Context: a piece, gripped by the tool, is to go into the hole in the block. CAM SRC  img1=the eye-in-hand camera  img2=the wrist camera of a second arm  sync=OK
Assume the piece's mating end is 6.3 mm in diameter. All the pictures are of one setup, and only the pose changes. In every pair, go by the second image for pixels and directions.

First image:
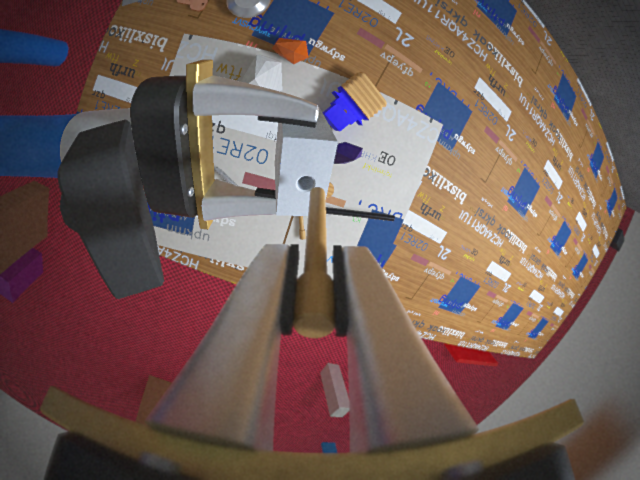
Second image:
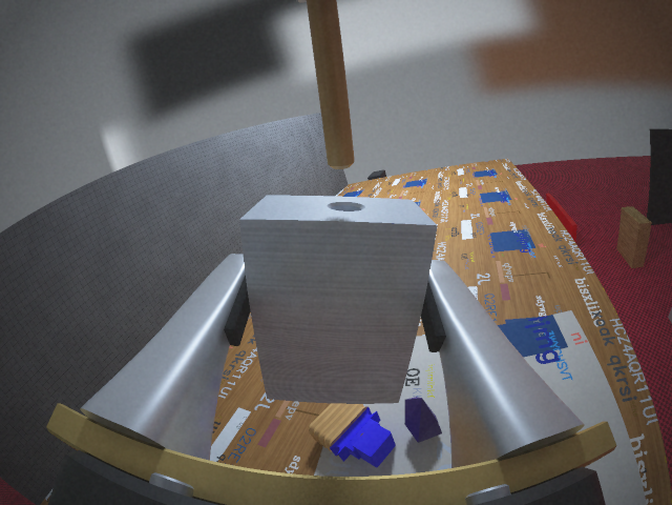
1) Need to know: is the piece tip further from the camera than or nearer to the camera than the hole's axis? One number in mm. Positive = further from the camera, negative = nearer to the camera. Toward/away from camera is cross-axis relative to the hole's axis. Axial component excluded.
3.8
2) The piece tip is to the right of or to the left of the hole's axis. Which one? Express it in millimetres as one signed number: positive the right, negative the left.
-1.4
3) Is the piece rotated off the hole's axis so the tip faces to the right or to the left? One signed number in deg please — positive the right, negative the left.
8
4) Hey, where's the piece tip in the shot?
[341, 166]
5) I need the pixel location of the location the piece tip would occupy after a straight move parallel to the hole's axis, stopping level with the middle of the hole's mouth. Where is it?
[340, 202]
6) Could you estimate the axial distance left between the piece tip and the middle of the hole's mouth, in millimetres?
8.6

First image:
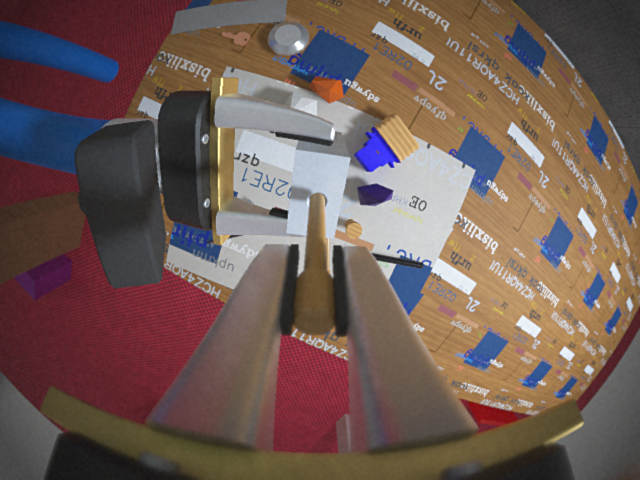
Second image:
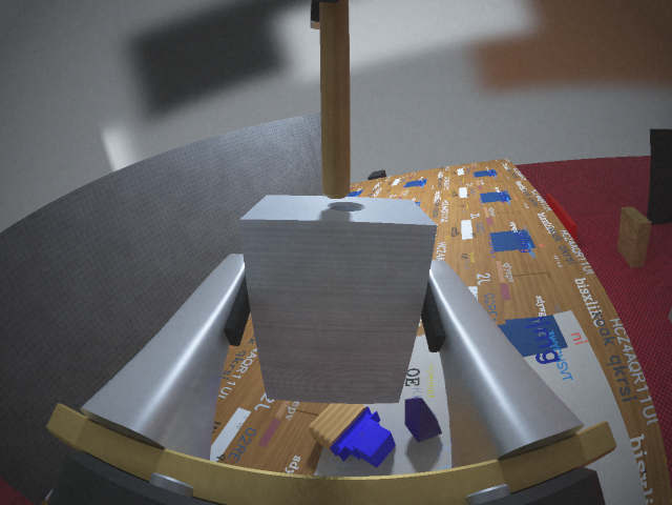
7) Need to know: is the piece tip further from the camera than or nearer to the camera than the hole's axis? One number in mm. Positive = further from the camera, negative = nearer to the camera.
-0.3
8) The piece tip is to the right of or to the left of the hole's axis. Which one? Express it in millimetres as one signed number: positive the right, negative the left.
-2.3
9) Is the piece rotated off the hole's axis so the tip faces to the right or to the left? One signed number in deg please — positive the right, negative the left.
2
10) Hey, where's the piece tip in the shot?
[336, 197]
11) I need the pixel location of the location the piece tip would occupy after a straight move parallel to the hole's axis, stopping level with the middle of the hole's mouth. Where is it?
[336, 206]
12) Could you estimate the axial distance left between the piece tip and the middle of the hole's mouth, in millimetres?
2.2

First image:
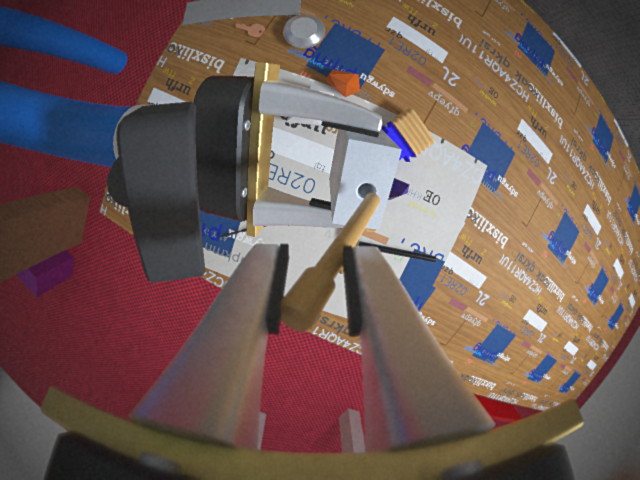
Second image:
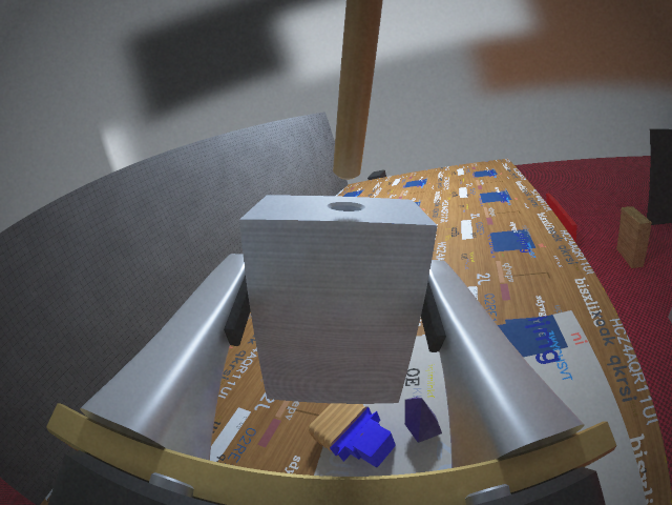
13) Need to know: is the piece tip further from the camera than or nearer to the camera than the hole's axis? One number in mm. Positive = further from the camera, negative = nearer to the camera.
1.9
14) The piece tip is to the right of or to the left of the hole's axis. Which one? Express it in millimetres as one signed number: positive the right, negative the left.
-0.2
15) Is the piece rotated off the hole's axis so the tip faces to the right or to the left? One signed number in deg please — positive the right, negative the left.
-3
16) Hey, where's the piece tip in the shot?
[346, 174]
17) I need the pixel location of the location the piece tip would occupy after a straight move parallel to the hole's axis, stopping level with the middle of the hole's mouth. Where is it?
[345, 204]
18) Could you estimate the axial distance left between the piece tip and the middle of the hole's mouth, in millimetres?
7.0

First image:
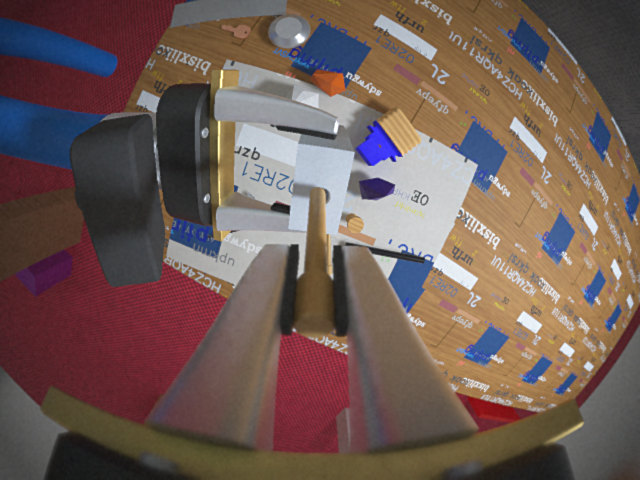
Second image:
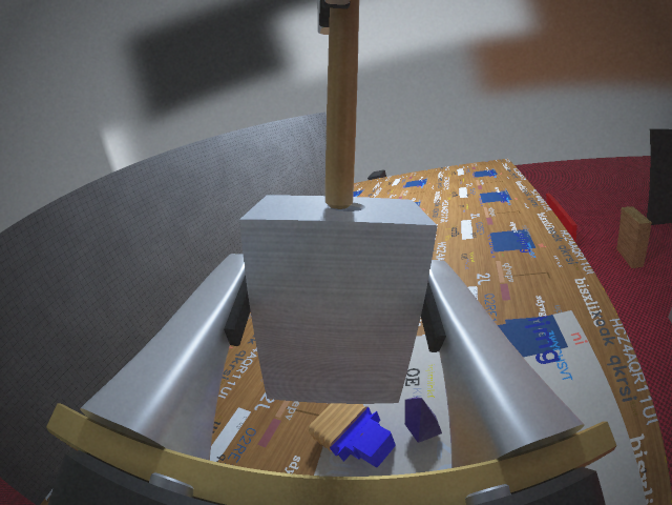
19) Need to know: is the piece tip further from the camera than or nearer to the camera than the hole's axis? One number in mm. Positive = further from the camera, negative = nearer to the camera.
-1.3
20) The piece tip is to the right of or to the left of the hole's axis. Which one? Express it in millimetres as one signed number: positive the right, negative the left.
-1.7
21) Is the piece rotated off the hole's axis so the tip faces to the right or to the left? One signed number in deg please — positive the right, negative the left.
0
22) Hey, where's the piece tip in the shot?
[338, 206]
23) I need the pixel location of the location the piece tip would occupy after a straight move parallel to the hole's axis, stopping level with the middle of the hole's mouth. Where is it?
[338, 207]
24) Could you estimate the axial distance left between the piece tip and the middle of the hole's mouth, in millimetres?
0.2
